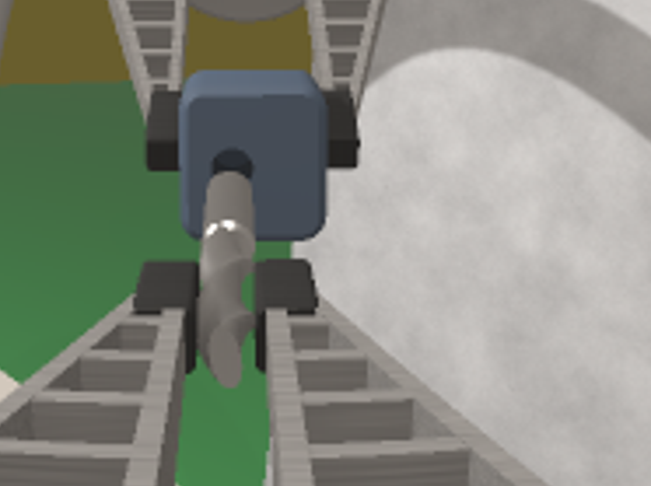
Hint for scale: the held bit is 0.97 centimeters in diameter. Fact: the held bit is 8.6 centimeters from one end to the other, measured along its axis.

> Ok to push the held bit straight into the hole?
Yes. It's lined up and straight, so push it straight in.
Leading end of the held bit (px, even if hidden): (229, 191)
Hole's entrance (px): (232, 169)
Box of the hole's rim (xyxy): [211, 148, 253, 189]
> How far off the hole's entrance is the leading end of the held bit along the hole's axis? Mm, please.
Unclear from nearly end-on: about 17 to 43 mm. A look from the side would settle it.
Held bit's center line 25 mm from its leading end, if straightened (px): (228, 226)
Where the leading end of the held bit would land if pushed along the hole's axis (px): (230, 167)
